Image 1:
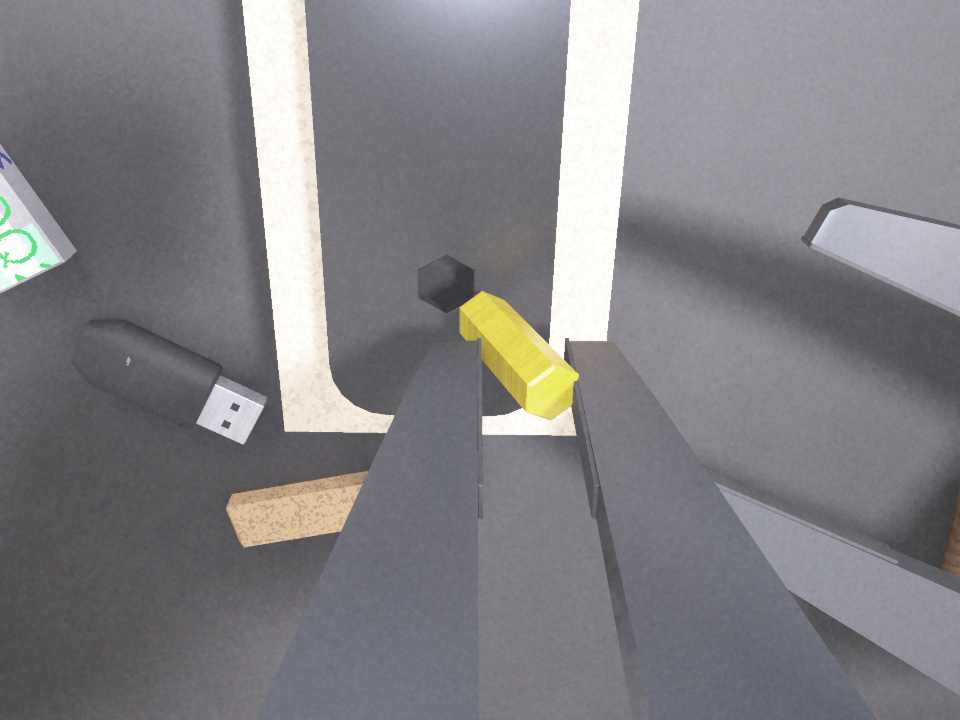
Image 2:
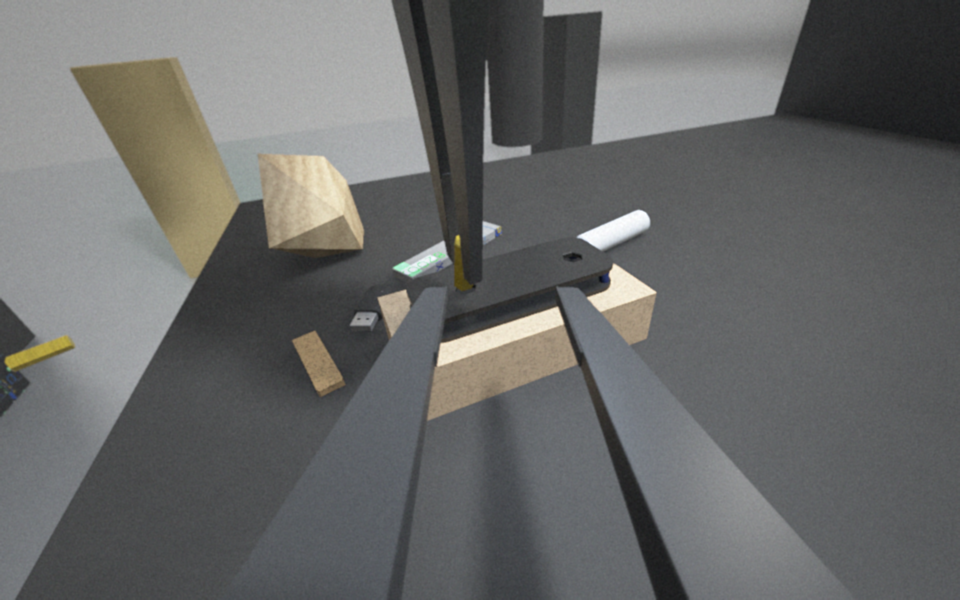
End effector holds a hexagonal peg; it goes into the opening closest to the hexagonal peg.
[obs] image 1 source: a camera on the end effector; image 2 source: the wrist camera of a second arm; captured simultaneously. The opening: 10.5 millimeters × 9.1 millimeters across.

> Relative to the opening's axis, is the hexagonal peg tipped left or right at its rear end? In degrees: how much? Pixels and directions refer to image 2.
right, 6°
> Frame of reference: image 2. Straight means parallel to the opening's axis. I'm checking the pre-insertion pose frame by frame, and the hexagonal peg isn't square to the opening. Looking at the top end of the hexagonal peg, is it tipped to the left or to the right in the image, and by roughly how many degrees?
To the right, about 6°
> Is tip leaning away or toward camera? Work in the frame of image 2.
away
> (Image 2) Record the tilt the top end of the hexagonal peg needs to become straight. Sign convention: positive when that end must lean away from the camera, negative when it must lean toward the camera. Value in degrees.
21°
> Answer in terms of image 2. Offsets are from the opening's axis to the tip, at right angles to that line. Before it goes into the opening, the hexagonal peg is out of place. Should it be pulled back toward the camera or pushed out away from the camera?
Pushed out
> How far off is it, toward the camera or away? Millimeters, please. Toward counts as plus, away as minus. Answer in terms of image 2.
+6 mm
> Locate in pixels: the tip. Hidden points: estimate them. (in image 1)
(481, 315)
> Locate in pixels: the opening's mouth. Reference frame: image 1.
(446, 285)
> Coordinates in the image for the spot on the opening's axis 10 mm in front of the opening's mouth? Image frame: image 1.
(444, 310)
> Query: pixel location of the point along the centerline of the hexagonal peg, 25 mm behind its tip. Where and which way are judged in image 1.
(546, 387)
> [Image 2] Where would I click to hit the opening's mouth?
(465, 287)
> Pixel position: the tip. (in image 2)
(463, 284)
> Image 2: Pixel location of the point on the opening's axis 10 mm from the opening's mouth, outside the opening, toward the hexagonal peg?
(463, 269)
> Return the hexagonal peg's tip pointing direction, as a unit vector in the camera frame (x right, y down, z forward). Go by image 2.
[-0.06, 0.57, 0.82]
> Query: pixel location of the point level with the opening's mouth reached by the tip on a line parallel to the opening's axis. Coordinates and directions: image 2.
(464, 295)
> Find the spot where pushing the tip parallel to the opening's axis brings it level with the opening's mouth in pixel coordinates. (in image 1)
(480, 299)
